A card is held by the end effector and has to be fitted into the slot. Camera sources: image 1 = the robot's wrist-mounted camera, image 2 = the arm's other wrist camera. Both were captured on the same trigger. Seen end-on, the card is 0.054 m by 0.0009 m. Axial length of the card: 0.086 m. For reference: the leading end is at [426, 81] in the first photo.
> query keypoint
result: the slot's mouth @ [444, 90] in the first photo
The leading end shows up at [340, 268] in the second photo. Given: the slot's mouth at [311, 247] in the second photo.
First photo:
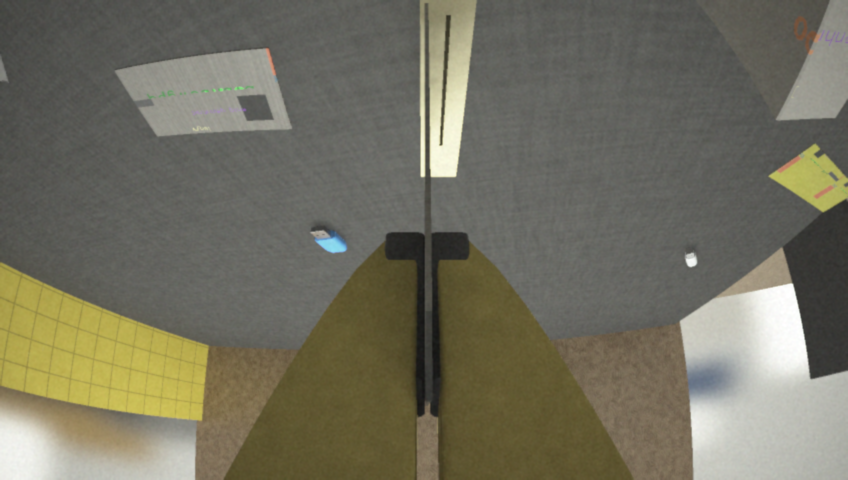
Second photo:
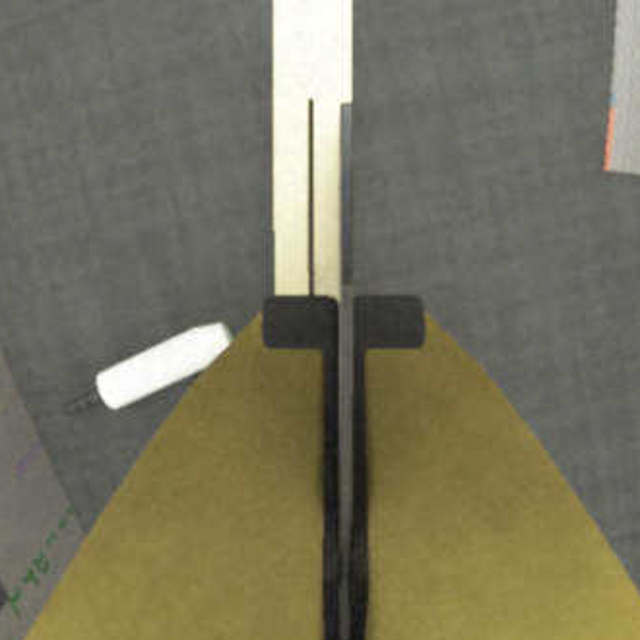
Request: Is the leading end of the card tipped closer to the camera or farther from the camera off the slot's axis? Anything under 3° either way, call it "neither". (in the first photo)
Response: neither
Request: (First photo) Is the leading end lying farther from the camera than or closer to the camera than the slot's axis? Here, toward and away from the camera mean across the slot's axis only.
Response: closer
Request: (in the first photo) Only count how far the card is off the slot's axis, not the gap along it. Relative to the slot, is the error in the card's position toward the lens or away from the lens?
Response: Toward the lens
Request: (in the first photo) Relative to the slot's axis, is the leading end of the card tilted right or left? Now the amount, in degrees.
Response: 0°
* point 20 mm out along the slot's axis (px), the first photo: [446, 141]
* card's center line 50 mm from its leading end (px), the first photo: [426, 236]
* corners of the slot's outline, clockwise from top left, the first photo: [445, 18], [450, 18], [442, 144], [439, 144]
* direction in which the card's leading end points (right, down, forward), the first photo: [0.00, -0.91, 0.42]
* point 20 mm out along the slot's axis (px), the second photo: [306, 266]
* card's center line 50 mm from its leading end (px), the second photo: [342, 344]
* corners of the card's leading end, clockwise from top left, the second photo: [338, 128], [343, 128], [343, 401], [338, 401]
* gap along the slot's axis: 0.2 mm
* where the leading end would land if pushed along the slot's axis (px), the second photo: [340, 268]
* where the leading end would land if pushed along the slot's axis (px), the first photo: [426, 80]
